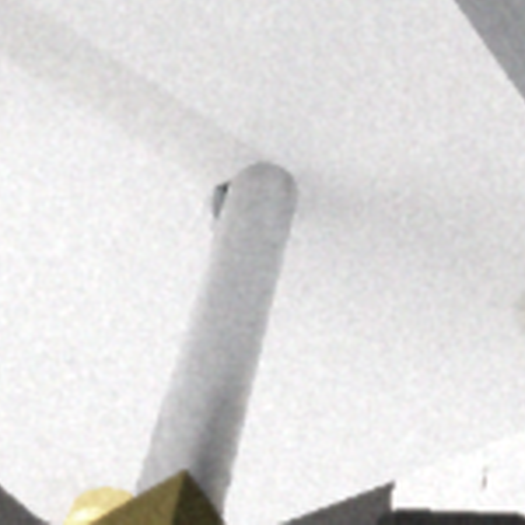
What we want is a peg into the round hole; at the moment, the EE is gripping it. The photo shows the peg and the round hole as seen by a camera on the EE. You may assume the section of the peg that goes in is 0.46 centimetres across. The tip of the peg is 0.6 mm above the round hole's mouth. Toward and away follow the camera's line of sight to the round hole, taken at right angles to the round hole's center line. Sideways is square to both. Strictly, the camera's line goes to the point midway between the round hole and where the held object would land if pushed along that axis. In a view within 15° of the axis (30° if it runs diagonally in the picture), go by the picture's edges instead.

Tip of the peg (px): (263, 194)
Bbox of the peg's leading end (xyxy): [227, 162, 298, 226]
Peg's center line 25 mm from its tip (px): (175, 513)
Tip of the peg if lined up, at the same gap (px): (241, 221)
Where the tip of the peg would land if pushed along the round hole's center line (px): (265, 187)
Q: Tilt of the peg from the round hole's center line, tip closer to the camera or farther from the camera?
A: Farther
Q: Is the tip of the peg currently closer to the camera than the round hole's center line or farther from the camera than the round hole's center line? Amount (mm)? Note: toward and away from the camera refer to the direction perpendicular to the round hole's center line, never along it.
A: Closer, 2.8 mm
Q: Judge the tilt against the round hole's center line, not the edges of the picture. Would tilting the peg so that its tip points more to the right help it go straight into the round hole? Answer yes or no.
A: yes
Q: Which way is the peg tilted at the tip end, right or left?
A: Left
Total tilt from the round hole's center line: 12.2°
